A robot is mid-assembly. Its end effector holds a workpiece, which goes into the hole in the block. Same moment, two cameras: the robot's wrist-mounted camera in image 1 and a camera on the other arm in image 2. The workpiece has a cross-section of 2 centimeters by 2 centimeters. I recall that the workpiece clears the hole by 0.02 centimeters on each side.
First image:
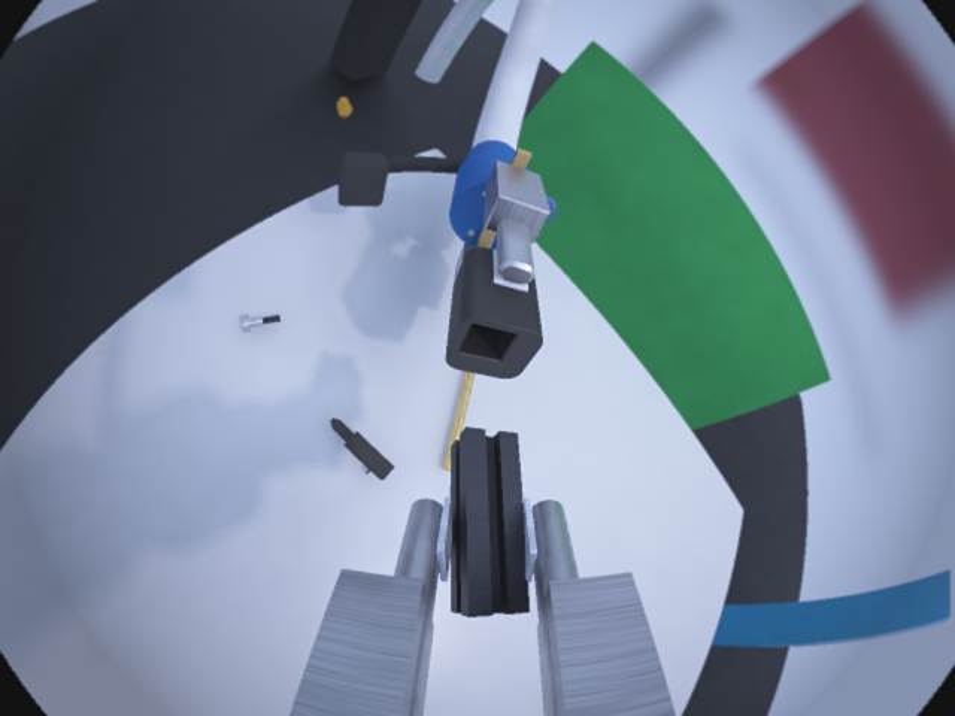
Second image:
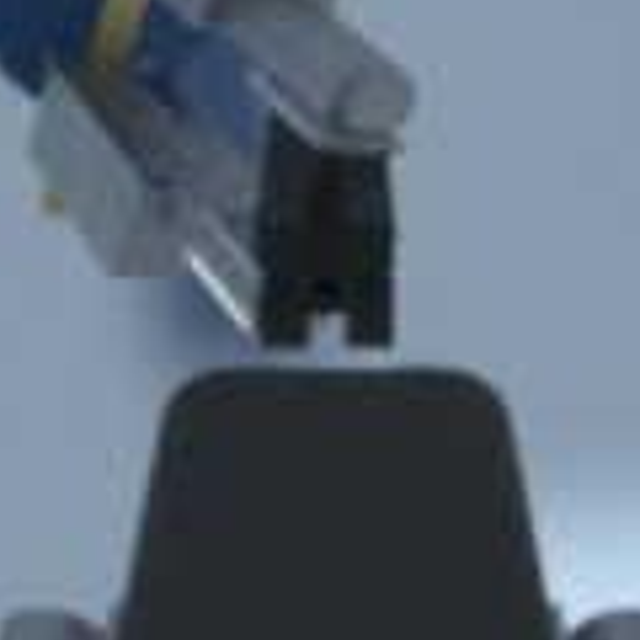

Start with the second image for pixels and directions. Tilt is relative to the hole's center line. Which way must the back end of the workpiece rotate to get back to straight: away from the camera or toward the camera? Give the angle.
Toward the camera, 3°
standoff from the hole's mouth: 44 mm
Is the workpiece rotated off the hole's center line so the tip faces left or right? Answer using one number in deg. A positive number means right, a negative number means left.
0
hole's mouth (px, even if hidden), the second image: (296, 477)
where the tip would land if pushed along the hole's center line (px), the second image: (322, 477)
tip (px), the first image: (483, 440)
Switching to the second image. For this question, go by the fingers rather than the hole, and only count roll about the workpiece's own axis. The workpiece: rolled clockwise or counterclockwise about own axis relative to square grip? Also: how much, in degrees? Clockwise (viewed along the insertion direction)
clockwise, 20°
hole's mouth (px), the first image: (486, 344)
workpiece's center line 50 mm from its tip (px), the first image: (487, 573)
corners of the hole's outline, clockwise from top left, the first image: (472, 324), (517, 335), (500, 362), (458, 352)
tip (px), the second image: (325, 288)
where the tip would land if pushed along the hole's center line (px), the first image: (484, 348)
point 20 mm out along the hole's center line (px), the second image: (300, 381)
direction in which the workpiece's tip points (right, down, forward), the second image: [0.00, 0.30, -0.96]
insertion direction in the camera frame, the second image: [0.00, 0.34, -0.94]
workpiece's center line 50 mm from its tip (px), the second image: (327, 166)
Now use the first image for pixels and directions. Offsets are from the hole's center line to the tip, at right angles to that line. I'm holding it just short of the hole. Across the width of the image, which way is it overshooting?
To the left.
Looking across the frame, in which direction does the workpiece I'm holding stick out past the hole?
To the left.
